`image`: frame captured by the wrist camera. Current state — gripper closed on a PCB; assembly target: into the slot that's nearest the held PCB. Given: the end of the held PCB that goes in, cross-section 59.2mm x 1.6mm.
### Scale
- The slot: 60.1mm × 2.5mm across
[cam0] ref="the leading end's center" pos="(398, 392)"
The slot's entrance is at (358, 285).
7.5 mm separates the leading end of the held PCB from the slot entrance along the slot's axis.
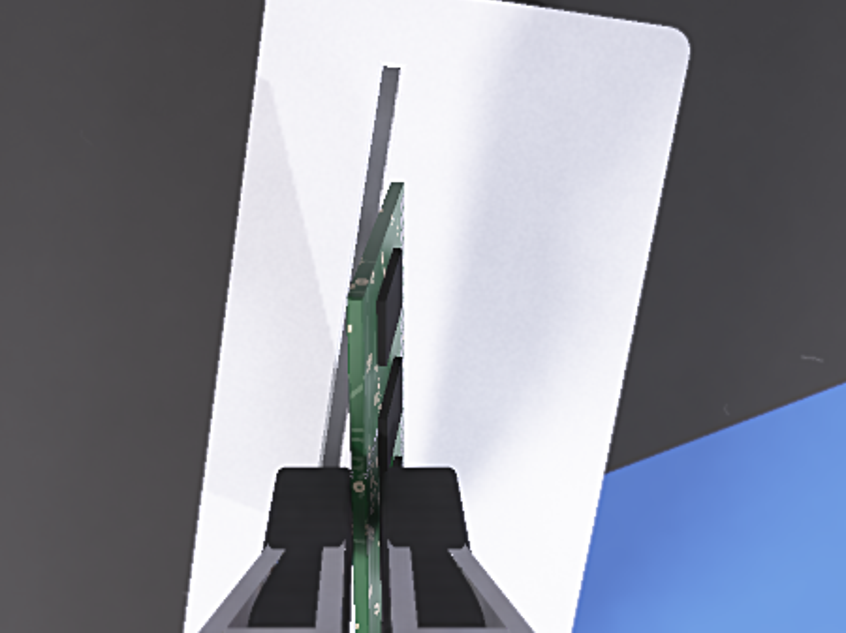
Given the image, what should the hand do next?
Swing the PCB's rear end 10 degrees to the right and 10 degrees toward the viewer, pivoting on its leading end. Turn it 9 degrees clockwise, as seen from its rear end. Shift the PCB 4.7 mm to the left and 12.5 mm toward the viewer. Then guide it straight in.
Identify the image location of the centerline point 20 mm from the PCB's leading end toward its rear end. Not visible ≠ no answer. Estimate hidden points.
(375, 489)
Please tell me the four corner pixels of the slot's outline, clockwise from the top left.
(382, 66), (401, 69), (336, 488), (319, 486)
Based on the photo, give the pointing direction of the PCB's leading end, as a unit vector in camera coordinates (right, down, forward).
[0.16, -0.35, 0.92]
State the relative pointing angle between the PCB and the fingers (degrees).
14
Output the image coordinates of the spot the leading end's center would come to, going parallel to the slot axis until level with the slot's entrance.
(396, 371)
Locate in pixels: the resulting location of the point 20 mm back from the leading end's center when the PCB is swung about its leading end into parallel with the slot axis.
(404, 461)
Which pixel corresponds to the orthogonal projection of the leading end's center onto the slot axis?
(358, 301)
